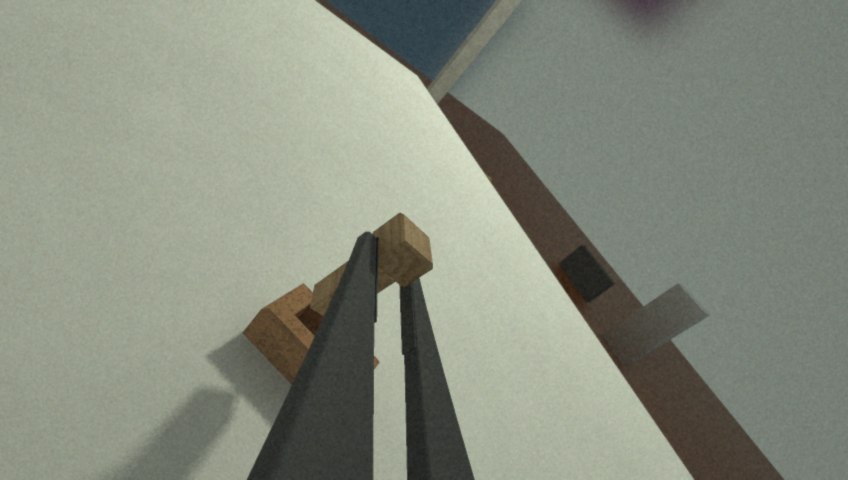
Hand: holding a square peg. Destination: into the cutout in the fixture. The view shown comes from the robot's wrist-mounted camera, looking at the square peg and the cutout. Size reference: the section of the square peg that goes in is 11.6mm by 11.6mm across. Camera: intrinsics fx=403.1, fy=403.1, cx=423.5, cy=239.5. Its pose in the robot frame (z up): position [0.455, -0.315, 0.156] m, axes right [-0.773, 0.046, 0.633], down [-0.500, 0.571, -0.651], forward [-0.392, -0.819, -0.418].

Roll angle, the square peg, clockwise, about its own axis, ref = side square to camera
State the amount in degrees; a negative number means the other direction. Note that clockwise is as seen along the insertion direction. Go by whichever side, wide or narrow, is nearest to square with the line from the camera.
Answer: -33.9
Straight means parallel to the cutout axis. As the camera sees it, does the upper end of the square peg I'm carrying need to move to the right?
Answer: No
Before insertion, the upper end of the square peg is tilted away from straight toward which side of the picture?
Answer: Right
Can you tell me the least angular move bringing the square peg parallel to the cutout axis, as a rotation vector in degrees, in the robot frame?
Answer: [2, 11, 0]
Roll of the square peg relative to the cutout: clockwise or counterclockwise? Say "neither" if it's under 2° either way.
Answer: Counterclockwise
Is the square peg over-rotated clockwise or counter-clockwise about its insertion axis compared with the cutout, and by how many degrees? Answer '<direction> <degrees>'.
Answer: counter-clockwise 32.5
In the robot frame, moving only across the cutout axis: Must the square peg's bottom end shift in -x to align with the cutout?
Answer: Yes
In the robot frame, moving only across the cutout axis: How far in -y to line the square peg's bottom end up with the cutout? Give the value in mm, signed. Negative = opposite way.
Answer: 5.4
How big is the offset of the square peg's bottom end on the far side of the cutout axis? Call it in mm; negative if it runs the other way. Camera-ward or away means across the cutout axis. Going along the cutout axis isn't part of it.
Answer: -6.2
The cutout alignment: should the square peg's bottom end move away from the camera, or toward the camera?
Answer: Away
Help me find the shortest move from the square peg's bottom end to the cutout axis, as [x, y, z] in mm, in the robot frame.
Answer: [-3.3, -5.4, 0.0]
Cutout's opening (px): (314, 318)
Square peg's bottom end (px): (323, 303)
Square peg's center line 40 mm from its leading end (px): (402, 249)
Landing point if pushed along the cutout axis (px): (304, 324)
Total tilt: 11.3°
